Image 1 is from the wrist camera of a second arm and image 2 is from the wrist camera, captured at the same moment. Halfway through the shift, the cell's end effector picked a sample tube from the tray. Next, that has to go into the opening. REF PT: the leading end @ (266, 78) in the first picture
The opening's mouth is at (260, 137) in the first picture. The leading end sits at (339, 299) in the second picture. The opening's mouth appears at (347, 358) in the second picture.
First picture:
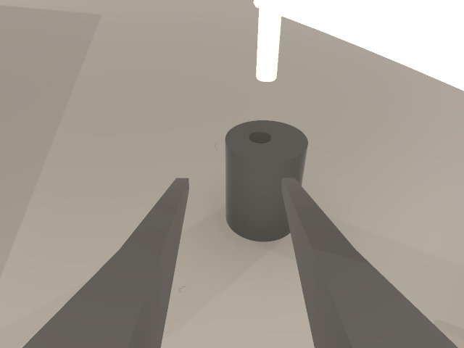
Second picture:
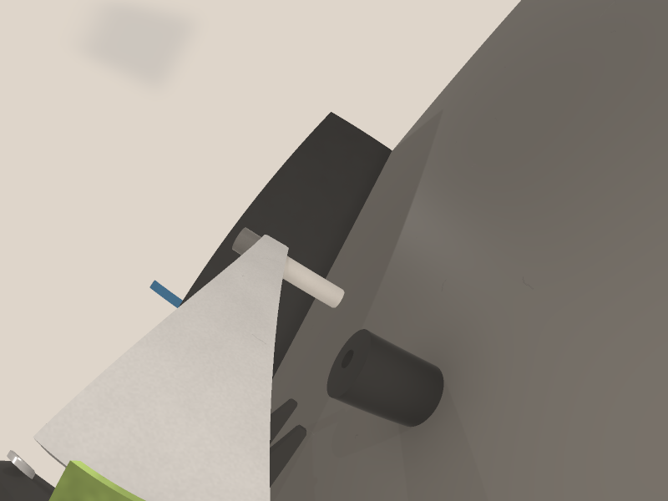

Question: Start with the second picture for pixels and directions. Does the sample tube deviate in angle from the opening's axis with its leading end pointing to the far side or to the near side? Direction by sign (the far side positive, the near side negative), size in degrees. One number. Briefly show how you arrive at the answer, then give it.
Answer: If it were straight, the sample tube would be seen about 77° from end-on
It's seen about 77° from end-on
Its tail end leans 77 - 77 = 0°
=> 0
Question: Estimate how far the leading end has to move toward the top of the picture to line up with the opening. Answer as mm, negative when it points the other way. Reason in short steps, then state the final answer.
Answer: Leading end at (339, 299), opening at (347, 358)
Gap along the axis ≈ 21.2 mm
Pushed straight in, it lands at (372, 318)
Its miss has a component of 47.5 px toward the top of the picture
Scale that way ≈ 1.84 px/mm
Offset = 47.5 / 1.84 = 25.8 mm
=> -25.8
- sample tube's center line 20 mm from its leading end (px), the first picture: (268, 39)
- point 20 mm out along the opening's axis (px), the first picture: (262, 100)
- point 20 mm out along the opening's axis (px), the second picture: (315, 342)
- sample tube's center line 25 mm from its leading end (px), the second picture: (297, 274)
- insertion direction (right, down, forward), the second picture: [0.84, 0.52, 0.12]
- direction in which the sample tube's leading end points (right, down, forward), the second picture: [0.84, 0.52, 0.12]
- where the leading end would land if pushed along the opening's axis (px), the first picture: (263, 114)
